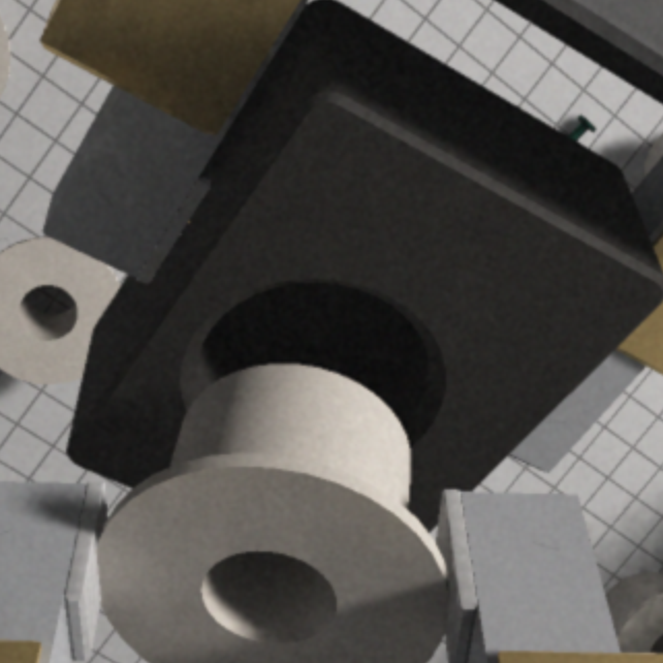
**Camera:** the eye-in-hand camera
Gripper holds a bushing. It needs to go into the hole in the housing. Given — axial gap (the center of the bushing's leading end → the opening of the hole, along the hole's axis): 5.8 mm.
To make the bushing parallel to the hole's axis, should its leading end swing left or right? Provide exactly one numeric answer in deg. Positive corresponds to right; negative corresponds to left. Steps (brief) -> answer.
Leading end at (294, 455)
20 mm back along its center line: (272, 576)
If it were straight, that would be at (293, 581)
The difference has a component of 20.2 px left
At about 8.9 px/mm, that's 20.2 / 8.9 = 2.3 mm
Its back end leans asin(2.3 / 20) = 7° that way, so its leading end points right
Answer: -7

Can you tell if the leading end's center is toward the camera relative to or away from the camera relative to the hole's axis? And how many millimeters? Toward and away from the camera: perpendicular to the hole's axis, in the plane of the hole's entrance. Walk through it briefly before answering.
Leading end at (294, 455), hole at (313, 386)
Gap along the axis ≈ 5.8 mm
Pushed straight in, it lands at (294, 423)
Its miss has a component of 37.8 px away from the camera
Scale that way ≈ 5.81 px/mm
Offset = 37.8 / 5.81 = 6.5 mm
Answer: 6.5 mm away

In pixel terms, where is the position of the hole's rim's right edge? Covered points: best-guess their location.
(430, 386)

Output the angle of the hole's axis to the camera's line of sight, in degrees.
41

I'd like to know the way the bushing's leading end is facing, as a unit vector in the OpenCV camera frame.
[0.12, -0.57, 0.81]

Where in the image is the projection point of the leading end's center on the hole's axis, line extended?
(313, 417)
